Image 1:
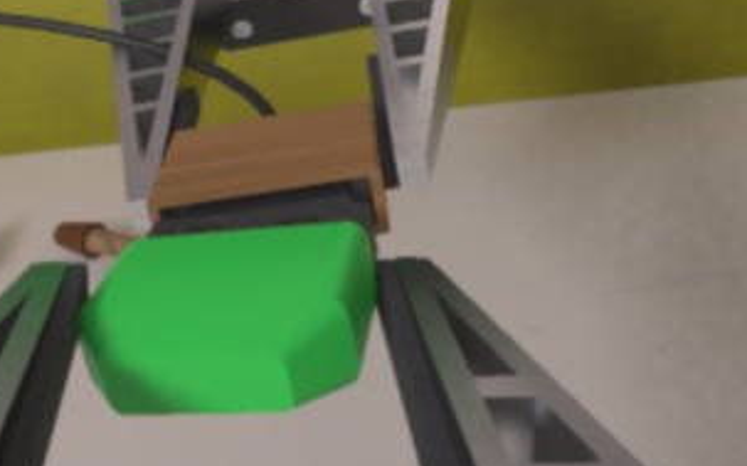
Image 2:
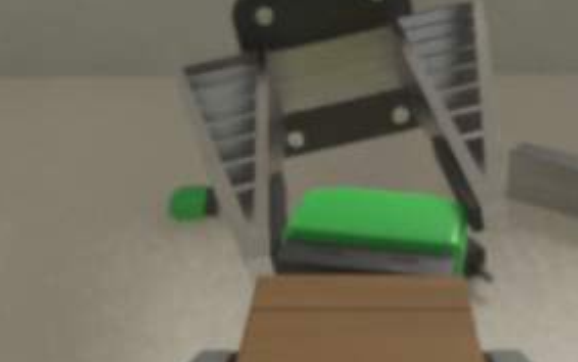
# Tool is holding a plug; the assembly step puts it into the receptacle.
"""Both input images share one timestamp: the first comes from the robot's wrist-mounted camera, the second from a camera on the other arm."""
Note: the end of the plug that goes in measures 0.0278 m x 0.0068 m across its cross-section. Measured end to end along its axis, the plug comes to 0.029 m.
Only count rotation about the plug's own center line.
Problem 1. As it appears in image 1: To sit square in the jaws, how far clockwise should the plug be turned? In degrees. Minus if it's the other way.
13

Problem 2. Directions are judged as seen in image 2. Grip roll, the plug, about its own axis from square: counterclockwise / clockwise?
clockwise

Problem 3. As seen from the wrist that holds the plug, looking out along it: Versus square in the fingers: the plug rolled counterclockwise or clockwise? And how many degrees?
13° counterclockwise

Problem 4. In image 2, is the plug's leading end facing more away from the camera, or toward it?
toward

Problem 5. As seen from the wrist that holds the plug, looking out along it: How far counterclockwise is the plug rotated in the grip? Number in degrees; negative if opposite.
13
